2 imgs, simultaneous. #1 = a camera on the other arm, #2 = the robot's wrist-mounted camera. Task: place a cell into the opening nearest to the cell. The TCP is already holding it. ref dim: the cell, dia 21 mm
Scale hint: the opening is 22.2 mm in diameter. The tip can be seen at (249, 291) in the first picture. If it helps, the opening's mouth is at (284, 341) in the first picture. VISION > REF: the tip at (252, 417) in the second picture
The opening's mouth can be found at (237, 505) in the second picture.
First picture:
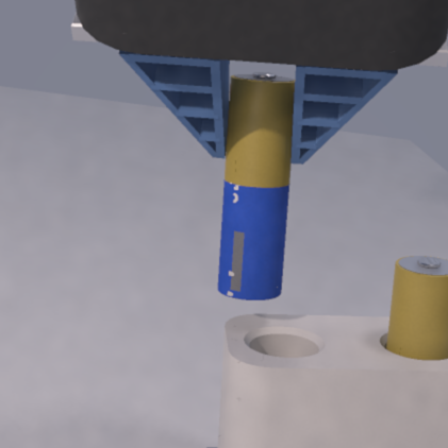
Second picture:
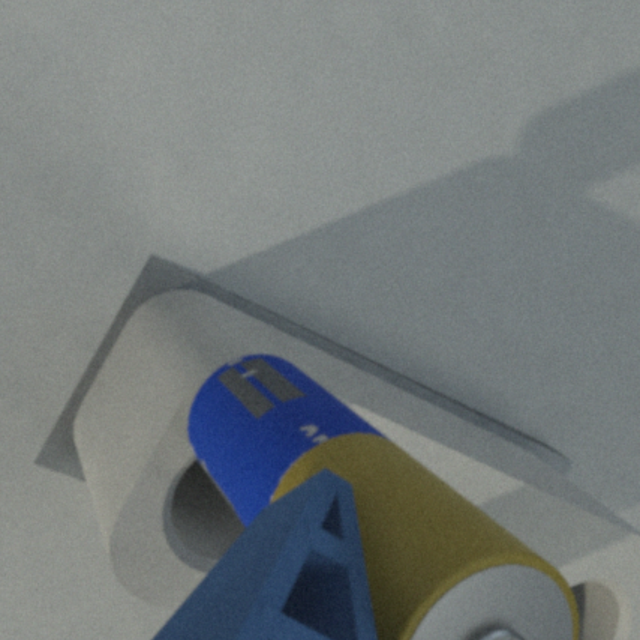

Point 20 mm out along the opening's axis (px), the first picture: (289, 281)
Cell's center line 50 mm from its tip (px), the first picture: (259, 140)
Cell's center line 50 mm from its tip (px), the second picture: (393, 563)
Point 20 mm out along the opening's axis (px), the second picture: (272, 563)
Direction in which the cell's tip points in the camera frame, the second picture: [-0.44, -0.15, 0.88]
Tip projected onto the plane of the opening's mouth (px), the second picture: (235, 395)
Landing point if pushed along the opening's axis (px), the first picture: (247, 321)

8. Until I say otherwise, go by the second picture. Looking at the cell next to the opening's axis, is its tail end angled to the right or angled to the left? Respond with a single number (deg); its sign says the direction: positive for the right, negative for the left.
2

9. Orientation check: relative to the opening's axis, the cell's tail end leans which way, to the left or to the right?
Right

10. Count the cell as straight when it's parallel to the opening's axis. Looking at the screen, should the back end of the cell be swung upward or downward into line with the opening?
downward

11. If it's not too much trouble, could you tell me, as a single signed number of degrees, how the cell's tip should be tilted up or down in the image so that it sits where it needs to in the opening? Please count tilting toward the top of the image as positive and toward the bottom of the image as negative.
+2°

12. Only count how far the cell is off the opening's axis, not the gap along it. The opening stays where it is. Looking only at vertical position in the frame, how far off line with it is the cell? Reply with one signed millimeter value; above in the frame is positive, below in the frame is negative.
+20.0 mm

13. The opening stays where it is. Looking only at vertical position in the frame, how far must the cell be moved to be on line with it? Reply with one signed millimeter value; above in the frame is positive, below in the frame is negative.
-20.0 mm
